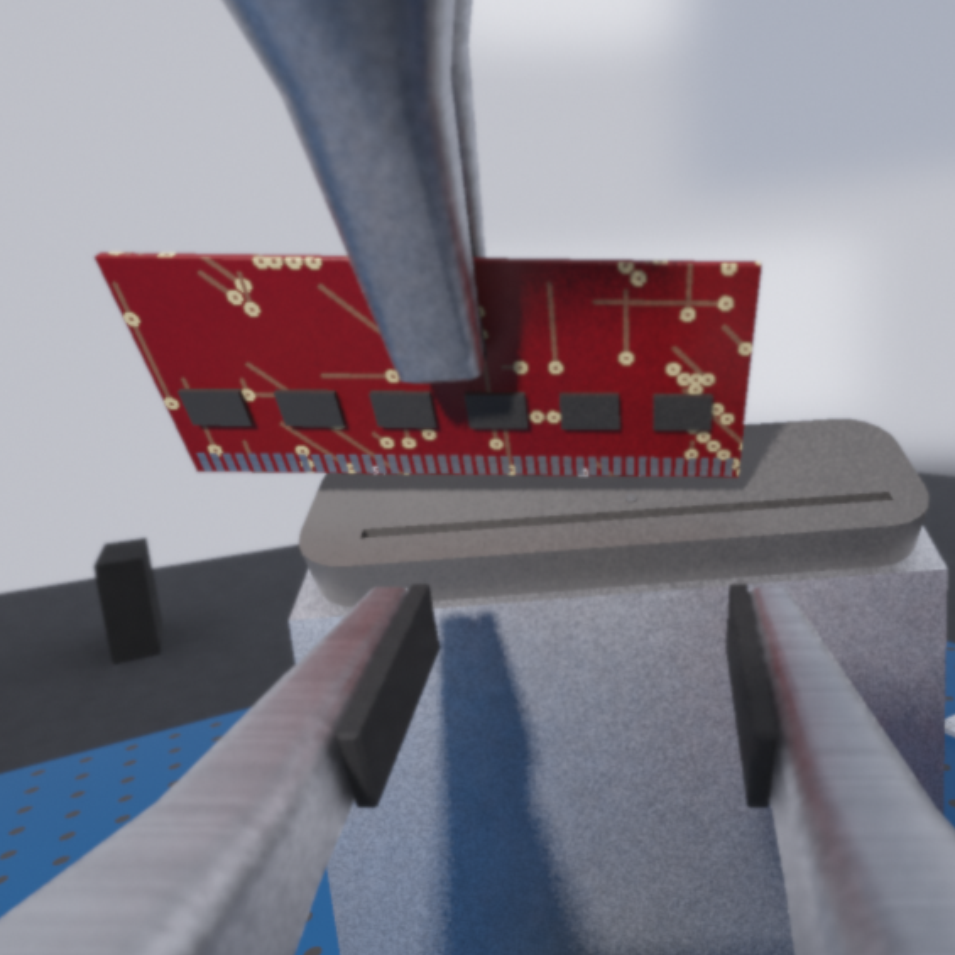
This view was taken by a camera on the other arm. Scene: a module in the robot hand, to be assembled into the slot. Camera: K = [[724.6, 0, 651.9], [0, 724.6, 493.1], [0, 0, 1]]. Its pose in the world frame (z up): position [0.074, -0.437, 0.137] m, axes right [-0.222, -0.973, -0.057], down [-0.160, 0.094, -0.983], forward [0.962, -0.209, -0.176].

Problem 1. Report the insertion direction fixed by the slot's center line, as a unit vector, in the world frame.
[0.48, -0.07, -0.87]
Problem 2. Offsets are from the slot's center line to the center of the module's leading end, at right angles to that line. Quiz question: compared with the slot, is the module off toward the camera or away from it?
Away from it
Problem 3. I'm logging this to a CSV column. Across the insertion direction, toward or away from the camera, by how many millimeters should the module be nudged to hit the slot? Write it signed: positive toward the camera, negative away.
7.6
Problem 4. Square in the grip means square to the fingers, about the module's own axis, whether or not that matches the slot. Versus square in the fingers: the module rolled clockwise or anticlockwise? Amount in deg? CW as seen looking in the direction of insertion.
5° clockwise
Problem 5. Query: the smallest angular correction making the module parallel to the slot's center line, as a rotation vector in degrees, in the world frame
[-1, 0, -1]
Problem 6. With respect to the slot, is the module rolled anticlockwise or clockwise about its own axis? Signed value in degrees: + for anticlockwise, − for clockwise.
-5
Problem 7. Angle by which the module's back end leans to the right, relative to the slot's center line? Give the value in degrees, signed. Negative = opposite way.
2
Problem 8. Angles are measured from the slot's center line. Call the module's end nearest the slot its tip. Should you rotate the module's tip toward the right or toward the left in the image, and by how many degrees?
Toward the right, 2°
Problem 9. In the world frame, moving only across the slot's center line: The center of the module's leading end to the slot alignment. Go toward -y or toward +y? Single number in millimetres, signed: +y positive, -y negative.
-25.1
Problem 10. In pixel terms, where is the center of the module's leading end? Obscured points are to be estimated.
[470, 472]
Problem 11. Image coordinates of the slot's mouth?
[632, 514]
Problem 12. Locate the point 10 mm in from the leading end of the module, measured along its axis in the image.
[460, 421]
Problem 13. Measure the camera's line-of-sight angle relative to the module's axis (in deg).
53
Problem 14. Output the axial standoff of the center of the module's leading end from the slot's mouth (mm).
7.0
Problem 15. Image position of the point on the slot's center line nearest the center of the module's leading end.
[631, 481]
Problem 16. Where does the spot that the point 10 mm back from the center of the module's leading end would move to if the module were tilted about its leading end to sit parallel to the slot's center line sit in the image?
[459, 421]
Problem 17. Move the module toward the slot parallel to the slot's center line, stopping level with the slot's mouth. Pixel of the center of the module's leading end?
[477, 505]
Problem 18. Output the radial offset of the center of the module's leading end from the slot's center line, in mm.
26.5
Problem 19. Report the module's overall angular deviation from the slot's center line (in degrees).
2
